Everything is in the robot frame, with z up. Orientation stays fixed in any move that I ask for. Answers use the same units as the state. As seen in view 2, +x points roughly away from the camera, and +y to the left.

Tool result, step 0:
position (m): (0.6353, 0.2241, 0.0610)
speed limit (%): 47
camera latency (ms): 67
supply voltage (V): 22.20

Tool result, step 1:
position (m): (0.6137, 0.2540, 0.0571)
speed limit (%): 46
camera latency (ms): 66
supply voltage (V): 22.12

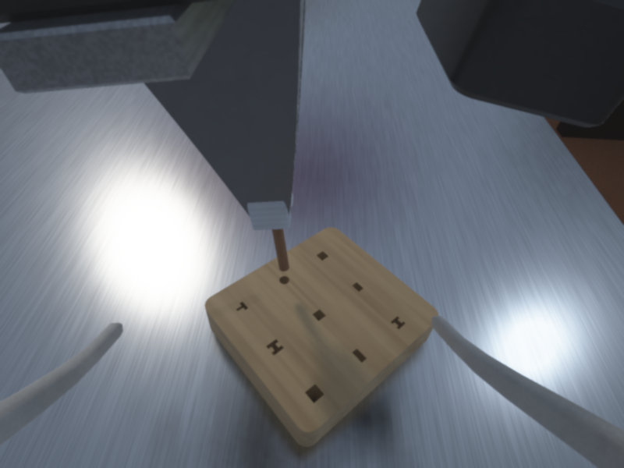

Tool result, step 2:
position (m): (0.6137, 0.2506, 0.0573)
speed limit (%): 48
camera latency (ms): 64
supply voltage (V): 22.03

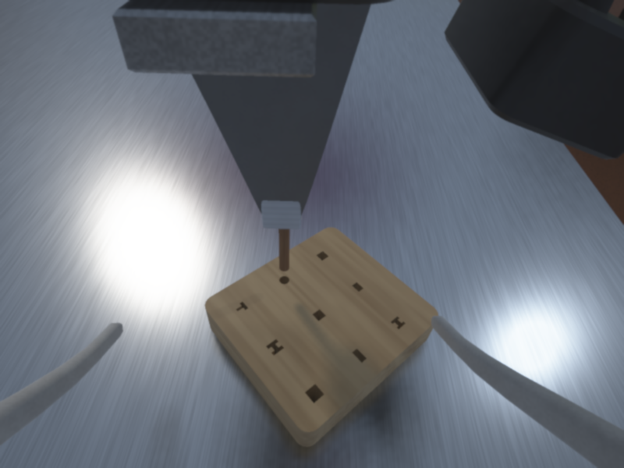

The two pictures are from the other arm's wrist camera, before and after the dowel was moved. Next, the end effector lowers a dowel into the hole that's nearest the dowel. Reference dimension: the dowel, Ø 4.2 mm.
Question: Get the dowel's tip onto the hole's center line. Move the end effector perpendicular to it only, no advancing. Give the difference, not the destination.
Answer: (0.0028, 0.0000, 0.0000)
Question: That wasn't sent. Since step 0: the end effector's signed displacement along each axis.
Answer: (-0.0216, 0.0265, -0.0037)
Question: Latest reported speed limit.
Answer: 48%
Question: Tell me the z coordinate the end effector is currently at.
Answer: 0.0573
